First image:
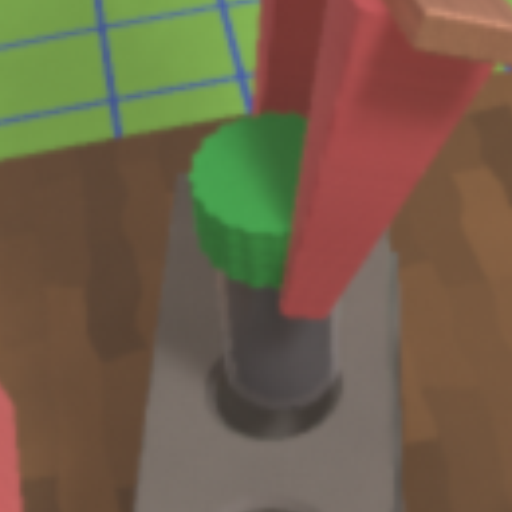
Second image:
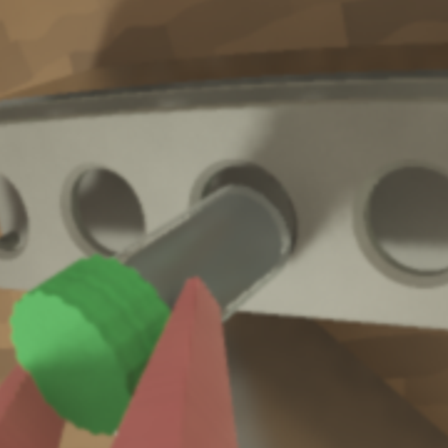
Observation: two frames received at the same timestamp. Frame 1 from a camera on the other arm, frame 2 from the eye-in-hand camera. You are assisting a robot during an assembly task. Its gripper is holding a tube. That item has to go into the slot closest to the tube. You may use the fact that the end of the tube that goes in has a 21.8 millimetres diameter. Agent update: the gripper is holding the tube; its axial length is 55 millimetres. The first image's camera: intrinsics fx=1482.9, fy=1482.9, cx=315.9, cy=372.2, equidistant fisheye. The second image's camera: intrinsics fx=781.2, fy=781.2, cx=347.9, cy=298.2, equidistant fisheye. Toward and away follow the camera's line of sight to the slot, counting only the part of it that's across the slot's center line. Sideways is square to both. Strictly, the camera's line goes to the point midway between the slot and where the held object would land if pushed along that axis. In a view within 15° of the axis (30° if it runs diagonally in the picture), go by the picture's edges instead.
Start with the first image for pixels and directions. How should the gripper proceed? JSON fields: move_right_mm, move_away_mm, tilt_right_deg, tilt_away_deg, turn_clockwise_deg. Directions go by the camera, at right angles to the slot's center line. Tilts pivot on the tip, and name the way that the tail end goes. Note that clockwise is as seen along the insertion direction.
{"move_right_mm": -2.3, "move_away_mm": -2.7, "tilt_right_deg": -3, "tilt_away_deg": 6, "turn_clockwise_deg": 0}
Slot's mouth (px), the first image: (273, 386)
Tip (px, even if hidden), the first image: (282, 365)
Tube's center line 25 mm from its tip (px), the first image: (278, 283)
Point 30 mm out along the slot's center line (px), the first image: (258, 276)
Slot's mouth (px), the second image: (241, 219)
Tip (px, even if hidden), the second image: (248, 232)
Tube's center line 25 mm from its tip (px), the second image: (175, 285)
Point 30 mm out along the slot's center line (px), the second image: (163, 273)
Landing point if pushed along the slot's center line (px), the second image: (254, 227)
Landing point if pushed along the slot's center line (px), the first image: (283, 374)

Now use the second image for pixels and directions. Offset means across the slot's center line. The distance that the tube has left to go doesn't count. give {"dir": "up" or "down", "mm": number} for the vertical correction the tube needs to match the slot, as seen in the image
{"dir": "up", "mm": 3.2}
